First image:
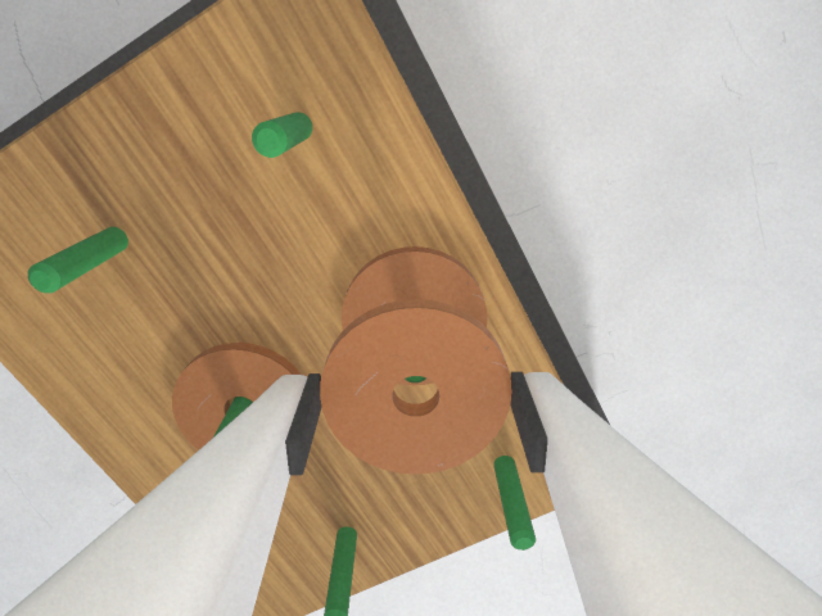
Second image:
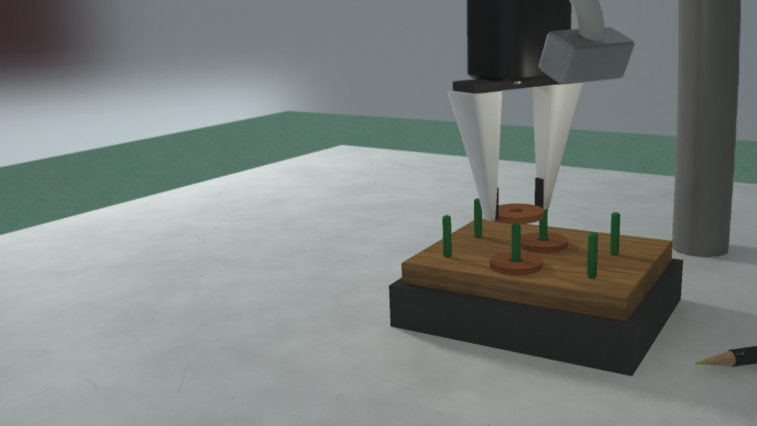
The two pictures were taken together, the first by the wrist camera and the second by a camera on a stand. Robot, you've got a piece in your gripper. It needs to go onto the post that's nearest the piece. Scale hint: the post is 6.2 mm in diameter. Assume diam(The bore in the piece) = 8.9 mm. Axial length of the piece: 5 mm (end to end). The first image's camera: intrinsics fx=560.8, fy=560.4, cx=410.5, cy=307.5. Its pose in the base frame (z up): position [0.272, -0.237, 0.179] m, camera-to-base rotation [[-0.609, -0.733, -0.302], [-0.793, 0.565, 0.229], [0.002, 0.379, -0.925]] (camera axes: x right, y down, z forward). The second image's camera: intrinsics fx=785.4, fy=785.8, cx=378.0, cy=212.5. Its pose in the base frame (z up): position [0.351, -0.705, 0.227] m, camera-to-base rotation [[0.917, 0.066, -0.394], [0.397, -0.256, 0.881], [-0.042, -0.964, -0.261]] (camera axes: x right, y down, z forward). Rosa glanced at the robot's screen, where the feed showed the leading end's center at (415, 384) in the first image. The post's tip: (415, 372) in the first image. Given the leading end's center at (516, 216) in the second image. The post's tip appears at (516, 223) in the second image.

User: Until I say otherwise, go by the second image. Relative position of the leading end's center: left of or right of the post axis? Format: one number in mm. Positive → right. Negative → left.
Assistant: 0.1
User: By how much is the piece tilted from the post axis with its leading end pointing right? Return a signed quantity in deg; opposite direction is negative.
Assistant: 0.3
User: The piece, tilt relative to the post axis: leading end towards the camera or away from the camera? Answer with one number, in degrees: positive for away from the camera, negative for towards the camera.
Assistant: 0.2
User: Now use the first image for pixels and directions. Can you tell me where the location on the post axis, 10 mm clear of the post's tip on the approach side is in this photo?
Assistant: (415, 398)
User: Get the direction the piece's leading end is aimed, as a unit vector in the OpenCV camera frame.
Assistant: [-0.01, -0.38, 0.93]
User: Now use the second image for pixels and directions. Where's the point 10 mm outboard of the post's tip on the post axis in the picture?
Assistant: (516, 209)
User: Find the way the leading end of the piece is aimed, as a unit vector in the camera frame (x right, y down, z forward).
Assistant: [0.05, 0.96, 0.26]
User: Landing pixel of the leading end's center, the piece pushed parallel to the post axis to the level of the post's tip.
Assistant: (516, 223)
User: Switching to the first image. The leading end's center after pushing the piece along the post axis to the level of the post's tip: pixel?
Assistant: (415, 371)
